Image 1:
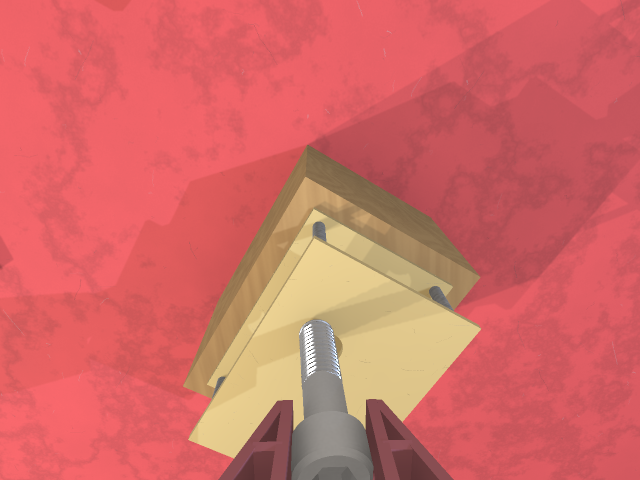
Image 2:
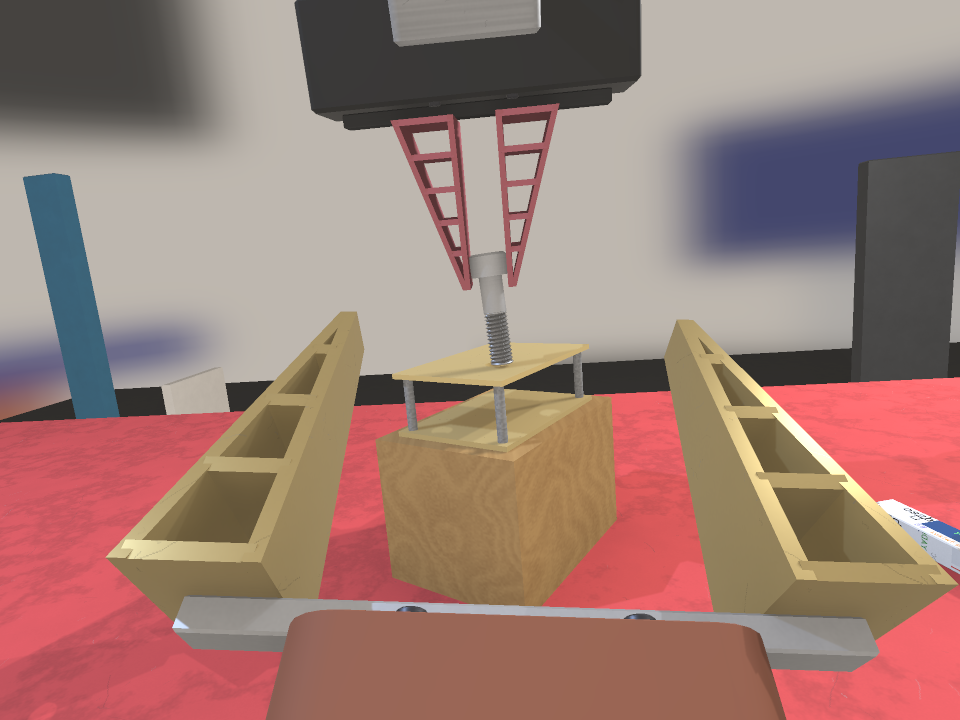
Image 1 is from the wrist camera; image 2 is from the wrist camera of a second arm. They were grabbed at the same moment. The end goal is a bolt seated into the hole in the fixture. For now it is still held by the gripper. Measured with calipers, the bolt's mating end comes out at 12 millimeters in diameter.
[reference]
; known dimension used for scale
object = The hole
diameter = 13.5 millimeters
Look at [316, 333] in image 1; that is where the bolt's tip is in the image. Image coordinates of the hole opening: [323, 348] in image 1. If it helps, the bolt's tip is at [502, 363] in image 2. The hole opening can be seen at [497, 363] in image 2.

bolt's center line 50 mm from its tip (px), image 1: [331, 459]
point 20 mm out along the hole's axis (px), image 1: [325, 387]
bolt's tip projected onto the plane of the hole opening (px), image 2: [502, 366]
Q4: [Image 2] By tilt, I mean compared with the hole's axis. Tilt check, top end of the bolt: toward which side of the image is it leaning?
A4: Left
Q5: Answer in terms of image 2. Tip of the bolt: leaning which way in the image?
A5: Right
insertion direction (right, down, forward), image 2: [0.08, 0.98, 0.18]
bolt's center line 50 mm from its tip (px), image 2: [488, 265]
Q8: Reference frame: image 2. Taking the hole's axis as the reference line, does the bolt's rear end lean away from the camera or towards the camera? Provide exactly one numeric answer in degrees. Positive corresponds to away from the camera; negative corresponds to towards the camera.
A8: 1.3
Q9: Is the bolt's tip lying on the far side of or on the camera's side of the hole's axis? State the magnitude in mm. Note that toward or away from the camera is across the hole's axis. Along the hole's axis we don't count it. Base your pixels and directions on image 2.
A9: camera's side, 7.7 mm
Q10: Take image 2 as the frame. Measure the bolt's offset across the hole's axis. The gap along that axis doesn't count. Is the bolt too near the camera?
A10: Yes
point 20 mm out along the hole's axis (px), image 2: [494, 326]
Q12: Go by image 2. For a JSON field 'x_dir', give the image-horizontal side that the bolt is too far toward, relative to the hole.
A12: right
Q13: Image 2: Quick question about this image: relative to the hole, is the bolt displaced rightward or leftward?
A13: It's displaced rightward.
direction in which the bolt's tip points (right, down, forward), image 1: [-0.08, -0.38, 0.92]
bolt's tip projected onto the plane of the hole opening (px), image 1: [316, 330]
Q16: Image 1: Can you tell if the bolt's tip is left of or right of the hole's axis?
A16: left
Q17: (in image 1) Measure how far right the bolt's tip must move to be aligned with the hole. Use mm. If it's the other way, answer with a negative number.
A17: 2.5
